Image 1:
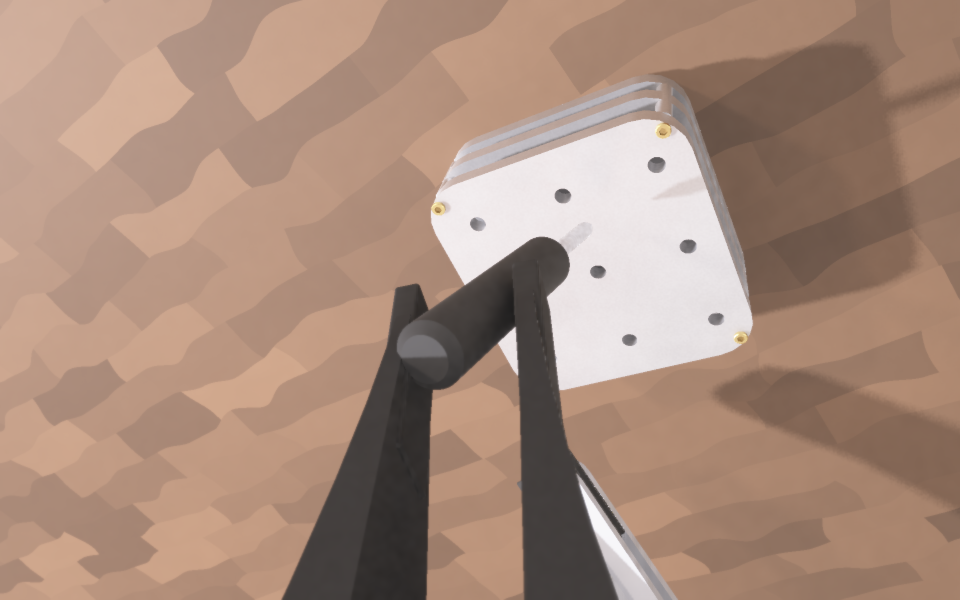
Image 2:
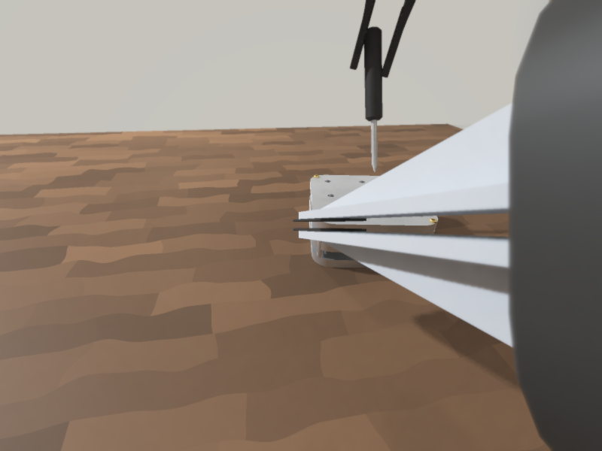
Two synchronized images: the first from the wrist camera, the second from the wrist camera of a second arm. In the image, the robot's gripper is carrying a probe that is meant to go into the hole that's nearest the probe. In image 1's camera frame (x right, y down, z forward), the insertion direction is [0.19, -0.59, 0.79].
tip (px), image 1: [591, 224]
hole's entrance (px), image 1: [562, 196]
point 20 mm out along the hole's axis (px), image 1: [555, 231]
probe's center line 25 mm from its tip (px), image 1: [564, 246]
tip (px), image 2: [374, 172]
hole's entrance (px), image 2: [362, 181]
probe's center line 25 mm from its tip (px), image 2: [374, 139]
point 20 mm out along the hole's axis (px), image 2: [365, 158]
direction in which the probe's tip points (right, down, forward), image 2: [0.06, 0.98, 0.17]
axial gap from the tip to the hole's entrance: 11 mm
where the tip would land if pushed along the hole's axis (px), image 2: [372, 184]
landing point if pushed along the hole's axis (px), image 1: [594, 205]
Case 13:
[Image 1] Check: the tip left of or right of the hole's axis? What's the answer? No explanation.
right
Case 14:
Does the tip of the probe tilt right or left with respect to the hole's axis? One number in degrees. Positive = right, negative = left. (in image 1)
+14
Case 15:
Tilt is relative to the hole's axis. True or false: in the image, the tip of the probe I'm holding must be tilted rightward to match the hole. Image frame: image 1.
False
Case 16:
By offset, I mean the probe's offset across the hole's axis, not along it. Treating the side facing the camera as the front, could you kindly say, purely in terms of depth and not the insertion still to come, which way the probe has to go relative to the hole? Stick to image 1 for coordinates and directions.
Toward the front
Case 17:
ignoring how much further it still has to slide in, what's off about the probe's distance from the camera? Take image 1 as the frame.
it's too far
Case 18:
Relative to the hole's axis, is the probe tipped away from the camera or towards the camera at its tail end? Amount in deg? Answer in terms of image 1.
15 degrees towards
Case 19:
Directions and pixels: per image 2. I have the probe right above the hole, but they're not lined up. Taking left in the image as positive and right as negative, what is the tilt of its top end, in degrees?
9°
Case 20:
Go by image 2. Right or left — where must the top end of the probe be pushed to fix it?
It must be pushed to the right.
